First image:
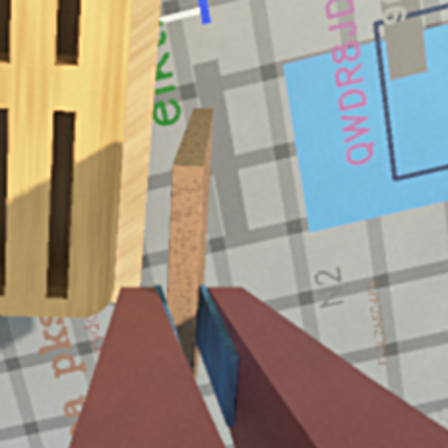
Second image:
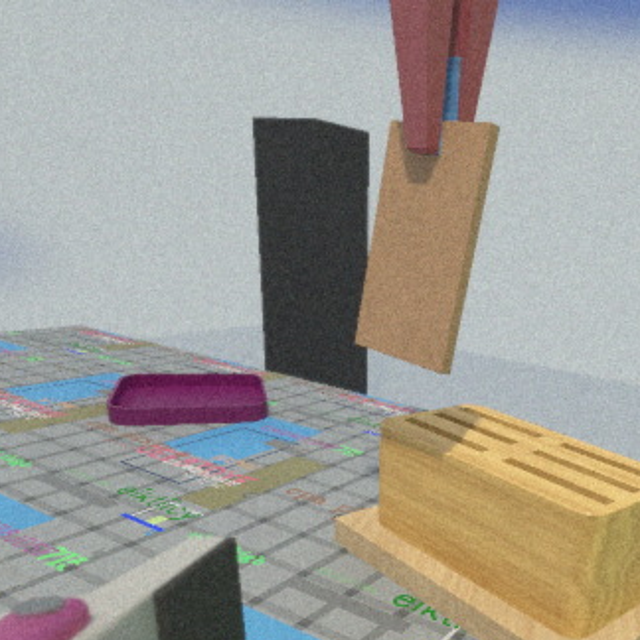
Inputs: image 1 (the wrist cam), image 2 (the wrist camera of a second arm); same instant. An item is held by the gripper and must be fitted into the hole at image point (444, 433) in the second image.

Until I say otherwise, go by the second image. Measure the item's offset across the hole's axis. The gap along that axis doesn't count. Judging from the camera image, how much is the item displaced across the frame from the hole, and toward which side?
21.4 mm toward the left
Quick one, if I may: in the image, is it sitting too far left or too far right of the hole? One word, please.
left
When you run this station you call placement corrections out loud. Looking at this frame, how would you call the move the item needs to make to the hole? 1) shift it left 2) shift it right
2
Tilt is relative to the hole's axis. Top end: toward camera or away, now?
away
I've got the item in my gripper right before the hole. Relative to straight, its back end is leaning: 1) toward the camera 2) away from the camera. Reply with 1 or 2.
2
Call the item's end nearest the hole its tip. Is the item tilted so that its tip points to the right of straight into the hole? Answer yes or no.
no
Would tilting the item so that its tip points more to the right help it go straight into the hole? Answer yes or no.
yes
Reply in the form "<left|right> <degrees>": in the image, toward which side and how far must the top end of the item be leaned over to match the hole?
left 8
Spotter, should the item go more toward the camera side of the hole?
No
